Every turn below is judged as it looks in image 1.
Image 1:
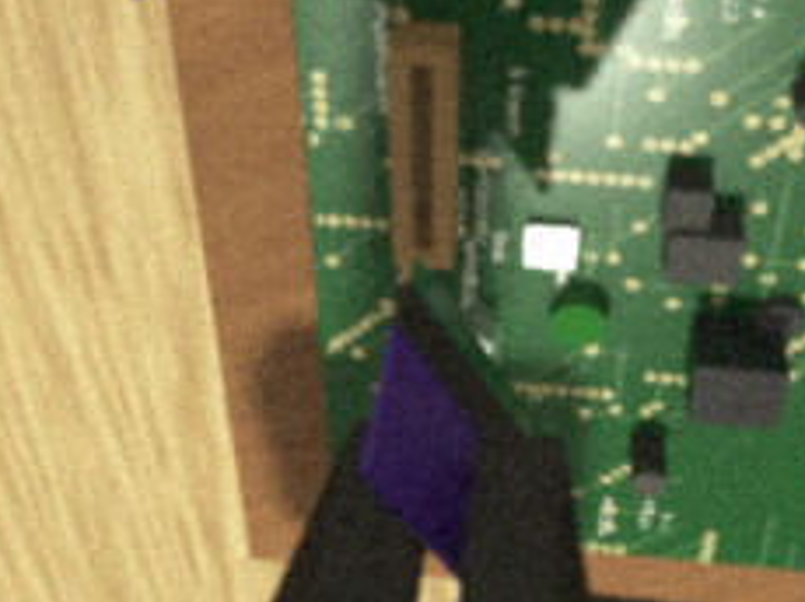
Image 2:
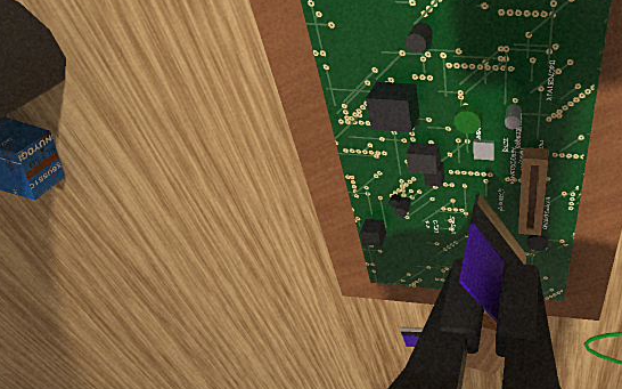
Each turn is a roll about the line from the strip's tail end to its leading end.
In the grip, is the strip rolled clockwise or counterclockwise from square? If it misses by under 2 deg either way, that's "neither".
counterclockwise
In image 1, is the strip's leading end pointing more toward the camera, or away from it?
away
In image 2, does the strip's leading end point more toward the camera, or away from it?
away
